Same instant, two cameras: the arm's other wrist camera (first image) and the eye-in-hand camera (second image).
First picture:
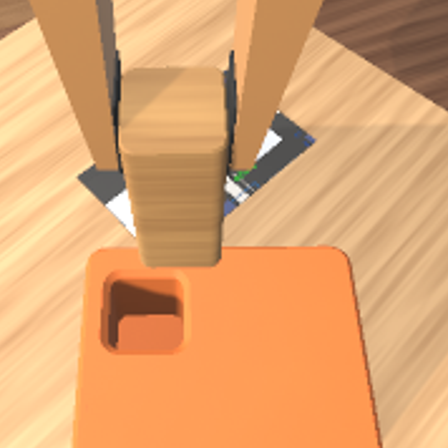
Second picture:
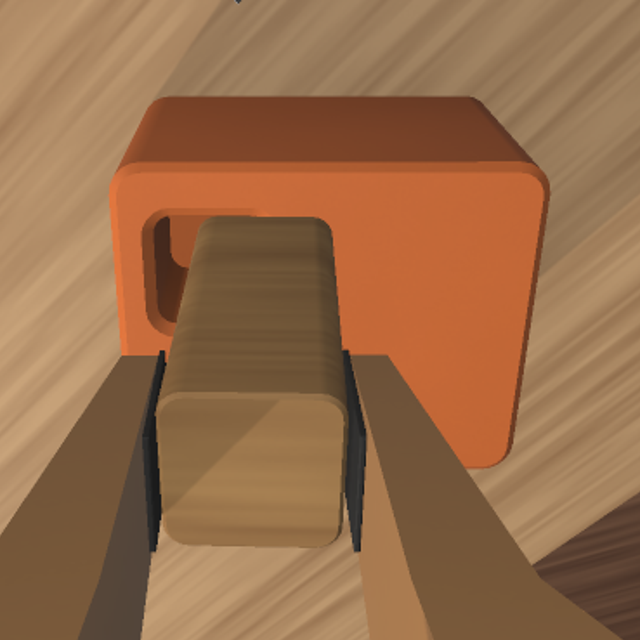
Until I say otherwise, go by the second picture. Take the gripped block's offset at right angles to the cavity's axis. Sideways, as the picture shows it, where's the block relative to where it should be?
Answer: Too far right
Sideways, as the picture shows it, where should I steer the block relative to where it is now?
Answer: Further left
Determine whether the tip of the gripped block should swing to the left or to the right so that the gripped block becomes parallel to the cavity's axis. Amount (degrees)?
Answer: 1° left
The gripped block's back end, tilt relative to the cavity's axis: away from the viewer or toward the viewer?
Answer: Away
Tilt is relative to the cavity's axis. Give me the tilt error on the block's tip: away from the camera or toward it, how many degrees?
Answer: Toward the camera, 2°
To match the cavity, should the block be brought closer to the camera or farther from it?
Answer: Farther
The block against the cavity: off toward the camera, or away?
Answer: toward the camera
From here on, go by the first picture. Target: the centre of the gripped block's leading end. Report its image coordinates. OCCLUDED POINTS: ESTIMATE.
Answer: (180, 231)
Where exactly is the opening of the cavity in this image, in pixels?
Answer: (145, 310)
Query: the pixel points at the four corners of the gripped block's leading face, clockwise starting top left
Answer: (143, 199), (216, 198), (219, 266), (141, 267)
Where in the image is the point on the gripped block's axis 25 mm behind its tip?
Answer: (177, 180)
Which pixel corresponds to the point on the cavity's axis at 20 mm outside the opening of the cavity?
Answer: (142, 279)
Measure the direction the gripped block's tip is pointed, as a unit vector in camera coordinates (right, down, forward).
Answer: [0.04, 0.54, 0.84]
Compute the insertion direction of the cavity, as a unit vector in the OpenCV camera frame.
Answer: [0.02, 0.57, 0.82]
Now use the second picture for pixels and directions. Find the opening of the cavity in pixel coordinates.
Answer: (211, 274)
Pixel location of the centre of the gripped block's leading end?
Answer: (264, 278)
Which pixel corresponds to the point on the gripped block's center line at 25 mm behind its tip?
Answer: (259, 357)
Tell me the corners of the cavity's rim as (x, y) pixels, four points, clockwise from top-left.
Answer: (151, 218), (269, 218), (269, 327), (157, 327)
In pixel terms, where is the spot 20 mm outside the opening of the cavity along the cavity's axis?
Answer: (205, 320)
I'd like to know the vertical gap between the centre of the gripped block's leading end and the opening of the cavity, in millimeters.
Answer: 26.5
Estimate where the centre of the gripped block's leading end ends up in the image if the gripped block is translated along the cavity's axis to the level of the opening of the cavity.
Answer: (265, 221)
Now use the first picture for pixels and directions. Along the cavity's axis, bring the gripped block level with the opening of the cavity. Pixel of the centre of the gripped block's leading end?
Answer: (180, 276)
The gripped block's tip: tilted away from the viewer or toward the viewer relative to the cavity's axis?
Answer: Away
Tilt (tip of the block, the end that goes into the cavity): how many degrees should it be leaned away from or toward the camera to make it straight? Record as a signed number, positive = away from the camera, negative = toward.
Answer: -2°
